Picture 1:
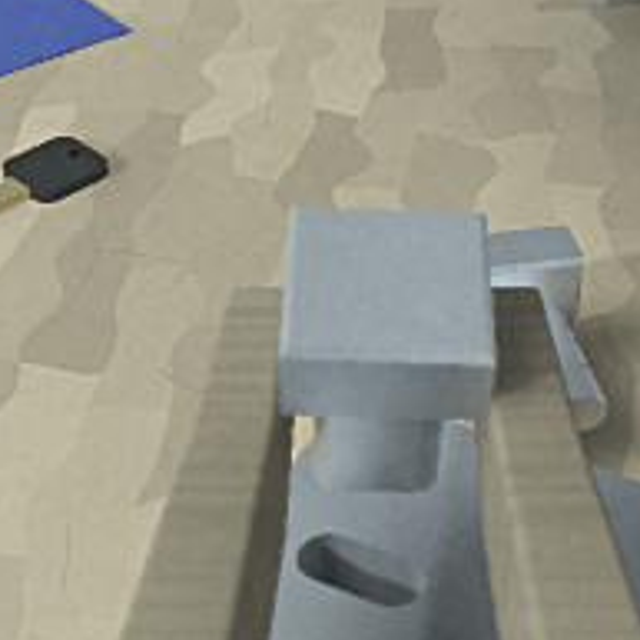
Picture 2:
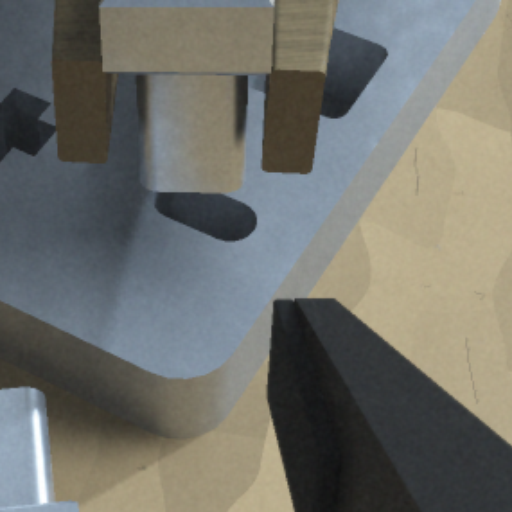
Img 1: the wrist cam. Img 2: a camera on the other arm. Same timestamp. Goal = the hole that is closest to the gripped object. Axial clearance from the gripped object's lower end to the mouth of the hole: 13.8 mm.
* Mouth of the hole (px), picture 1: [360, 569]
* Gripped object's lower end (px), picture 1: [375, 469]
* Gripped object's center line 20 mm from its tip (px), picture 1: [381, 377]
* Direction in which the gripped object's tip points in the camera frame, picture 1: [-0.04, 0.66, 0.75]
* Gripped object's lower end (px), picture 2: [192, 178]
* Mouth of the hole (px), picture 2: [204, 209]
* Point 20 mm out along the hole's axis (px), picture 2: [208, 126]
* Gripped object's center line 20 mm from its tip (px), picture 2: [191, 71]
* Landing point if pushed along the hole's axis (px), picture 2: [190, 234]
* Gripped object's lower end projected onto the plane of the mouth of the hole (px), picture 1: [375, 539]
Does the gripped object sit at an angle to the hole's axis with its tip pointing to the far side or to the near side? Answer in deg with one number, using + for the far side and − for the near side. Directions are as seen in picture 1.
11
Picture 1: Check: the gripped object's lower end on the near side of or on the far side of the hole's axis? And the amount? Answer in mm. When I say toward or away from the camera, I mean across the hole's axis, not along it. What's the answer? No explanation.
6 mm to the far side
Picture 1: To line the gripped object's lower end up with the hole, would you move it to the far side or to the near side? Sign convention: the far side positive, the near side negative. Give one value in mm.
-6
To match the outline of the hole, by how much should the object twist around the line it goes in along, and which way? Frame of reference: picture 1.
Clockwise, 26°.
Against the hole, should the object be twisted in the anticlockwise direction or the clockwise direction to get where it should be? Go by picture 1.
clockwise
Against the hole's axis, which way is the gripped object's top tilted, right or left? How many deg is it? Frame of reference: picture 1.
2° right
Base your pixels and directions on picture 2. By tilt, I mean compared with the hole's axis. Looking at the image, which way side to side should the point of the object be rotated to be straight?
Left
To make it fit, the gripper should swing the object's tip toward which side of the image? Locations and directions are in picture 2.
Left
